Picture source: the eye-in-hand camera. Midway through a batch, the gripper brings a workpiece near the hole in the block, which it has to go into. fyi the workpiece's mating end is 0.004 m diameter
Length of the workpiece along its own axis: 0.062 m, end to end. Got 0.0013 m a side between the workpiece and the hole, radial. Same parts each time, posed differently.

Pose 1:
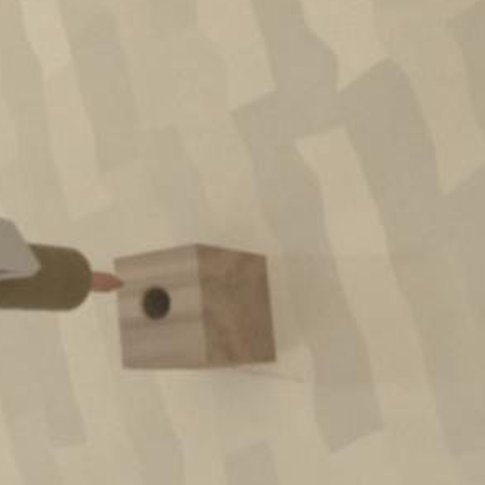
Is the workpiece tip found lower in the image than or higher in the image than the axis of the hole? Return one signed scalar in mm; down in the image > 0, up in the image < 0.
-3.4

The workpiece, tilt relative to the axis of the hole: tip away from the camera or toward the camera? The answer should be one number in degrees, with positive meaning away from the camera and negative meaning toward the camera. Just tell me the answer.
3

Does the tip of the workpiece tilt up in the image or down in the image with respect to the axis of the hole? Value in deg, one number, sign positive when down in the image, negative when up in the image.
-1

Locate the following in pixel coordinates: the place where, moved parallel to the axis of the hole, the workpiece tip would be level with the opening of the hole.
(155,287)

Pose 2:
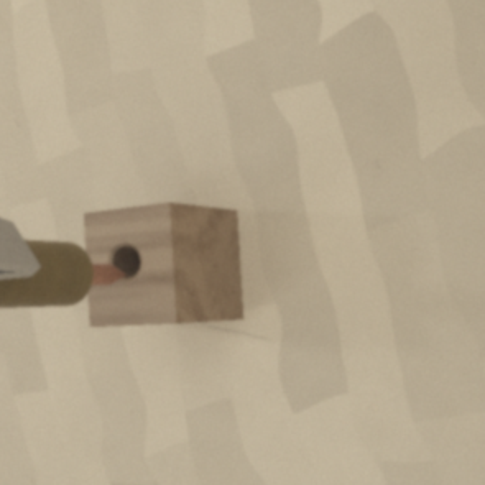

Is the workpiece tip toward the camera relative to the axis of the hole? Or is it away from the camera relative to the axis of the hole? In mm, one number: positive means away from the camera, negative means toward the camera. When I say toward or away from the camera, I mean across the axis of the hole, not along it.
-1.6

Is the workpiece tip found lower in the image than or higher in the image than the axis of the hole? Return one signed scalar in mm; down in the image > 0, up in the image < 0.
2.5

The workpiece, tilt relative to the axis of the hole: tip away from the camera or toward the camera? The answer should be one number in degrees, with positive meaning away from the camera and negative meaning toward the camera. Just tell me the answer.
0

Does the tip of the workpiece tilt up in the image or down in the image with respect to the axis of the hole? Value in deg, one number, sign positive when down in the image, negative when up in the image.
0

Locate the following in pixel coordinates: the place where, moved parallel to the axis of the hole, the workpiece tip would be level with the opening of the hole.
(131,274)
